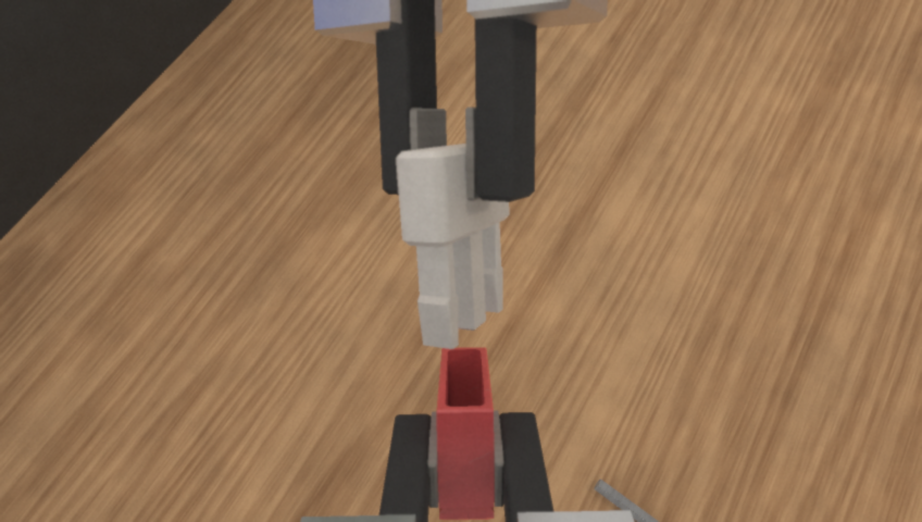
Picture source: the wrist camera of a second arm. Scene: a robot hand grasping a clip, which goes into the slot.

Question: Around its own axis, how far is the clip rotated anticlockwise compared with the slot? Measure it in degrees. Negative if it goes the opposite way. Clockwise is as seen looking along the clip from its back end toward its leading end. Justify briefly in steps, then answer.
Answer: Across its leading end, its midline runs from (451, 323) to (480, 327)
Matched to the slot, that would run from (450, 326) to (482, 324)
So it's rolled about 27° clockwise
Final answer: -27

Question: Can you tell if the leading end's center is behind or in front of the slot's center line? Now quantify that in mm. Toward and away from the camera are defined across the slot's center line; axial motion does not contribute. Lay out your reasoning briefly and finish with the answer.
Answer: Leading end at (466, 325), slot at (464, 374)
Gap along the axis ≈ 11.8 mm
Pushed straight in, it lands at (466, 379)
Its miss has a component of 5.1 px toward the viewer
Scale that way ≈ 2.08 px/mm
Offset = 5.1 / 2.08 = 2.5 mm
Final answer: 2.5 mm in front

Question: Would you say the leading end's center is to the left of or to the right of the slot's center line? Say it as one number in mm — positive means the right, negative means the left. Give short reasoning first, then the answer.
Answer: Leading end at (466, 325), slot at (464, 374)
Gap along the axis ≈ 11.8 mm
Pushed straight in, it lands at (466, 379)
Its miss has a component of 2.2 px to the right
Scale that way ≈ 4.82 px/mm
Offset = 2.2 / 4.82 = 0.5 mm
Final answer: 0.5

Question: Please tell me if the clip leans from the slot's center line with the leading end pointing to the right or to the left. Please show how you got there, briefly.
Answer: Leading end at (466, 325)
30 mm back along its center line: (458, 175)
If it were straight, that would be at (464, 175)
The difference has a component of 6.0 px to the left
At about 5.28 px/mm, that's 6.0 / 5.28 = 1.1 mm
Its back end leans asin(1.1 / 30) = 2° that way, so its leading end points to the right
Final answer: Right

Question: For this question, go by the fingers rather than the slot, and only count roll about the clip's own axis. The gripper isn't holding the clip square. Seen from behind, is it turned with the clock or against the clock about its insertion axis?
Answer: It's turned against the clock.

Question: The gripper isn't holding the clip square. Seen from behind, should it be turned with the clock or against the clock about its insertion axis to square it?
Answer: It should be turned with the clock.

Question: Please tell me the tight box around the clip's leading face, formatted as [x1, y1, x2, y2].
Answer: [422, 306, 503, 349]

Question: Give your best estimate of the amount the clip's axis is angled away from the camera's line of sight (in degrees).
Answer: 70

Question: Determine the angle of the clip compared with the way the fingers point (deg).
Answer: 2

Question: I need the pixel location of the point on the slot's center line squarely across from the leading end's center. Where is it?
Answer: (463, 321)
